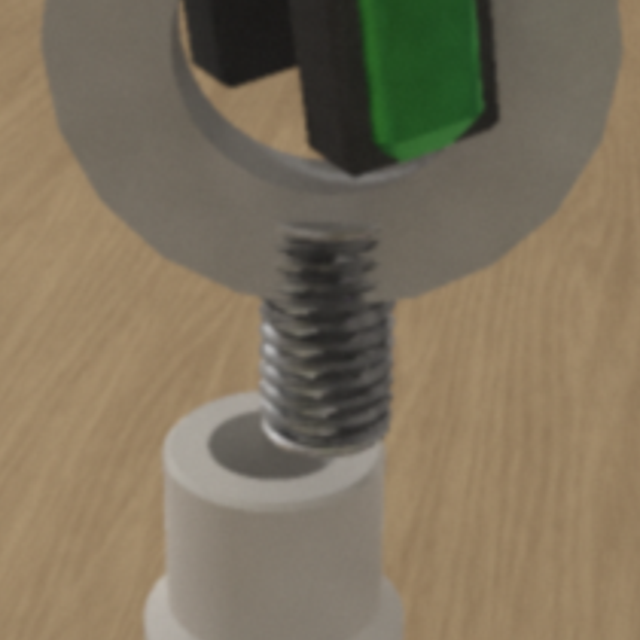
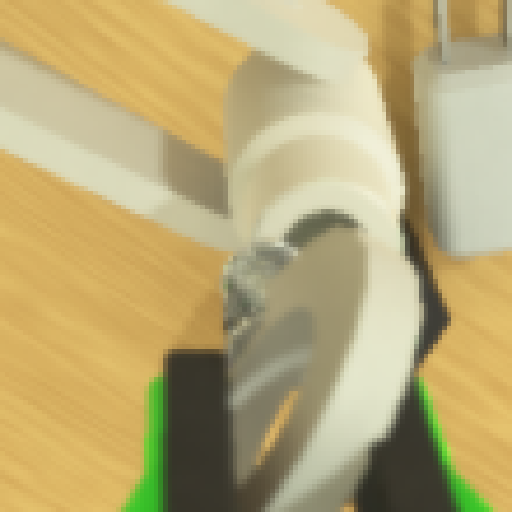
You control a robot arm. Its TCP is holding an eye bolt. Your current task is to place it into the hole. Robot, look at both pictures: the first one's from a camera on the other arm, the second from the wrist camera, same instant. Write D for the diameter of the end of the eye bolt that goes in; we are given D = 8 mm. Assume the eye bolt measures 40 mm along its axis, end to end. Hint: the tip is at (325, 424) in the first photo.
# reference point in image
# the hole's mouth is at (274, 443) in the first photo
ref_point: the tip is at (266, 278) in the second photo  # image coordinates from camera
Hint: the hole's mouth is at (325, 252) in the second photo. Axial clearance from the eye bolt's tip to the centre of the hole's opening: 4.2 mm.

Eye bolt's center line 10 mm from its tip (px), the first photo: (327, 274)
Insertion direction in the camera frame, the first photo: [0.00, 0.92, 0.39]
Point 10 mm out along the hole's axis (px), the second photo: (333, 302)
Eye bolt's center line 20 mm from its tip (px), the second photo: (276, 390)
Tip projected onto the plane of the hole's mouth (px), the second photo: (264, 258)
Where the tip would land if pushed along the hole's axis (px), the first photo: (325, 484)

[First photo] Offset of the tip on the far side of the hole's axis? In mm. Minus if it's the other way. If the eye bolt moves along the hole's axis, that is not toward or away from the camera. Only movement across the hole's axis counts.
-4.6

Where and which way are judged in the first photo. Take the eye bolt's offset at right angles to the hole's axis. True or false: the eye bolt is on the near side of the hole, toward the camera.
True
